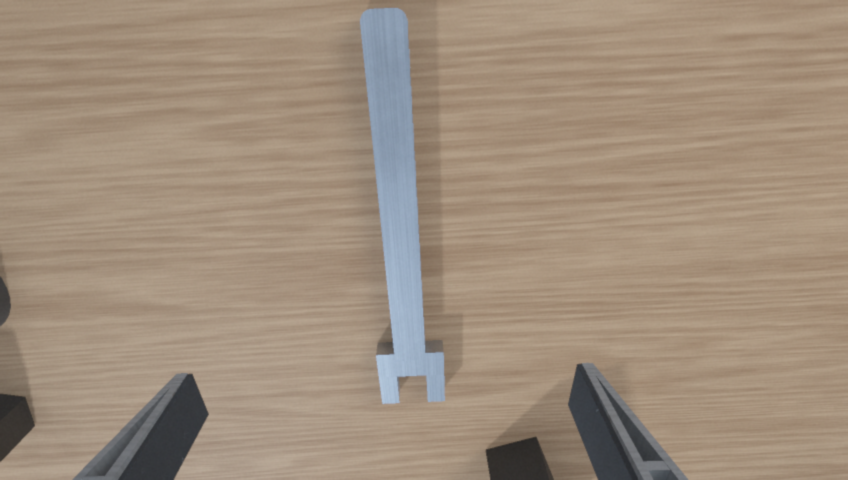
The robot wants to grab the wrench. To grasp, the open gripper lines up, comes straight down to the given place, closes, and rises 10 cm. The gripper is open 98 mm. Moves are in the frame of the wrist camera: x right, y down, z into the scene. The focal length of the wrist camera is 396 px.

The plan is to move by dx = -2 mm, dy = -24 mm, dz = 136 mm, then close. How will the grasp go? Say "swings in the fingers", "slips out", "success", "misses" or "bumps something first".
success
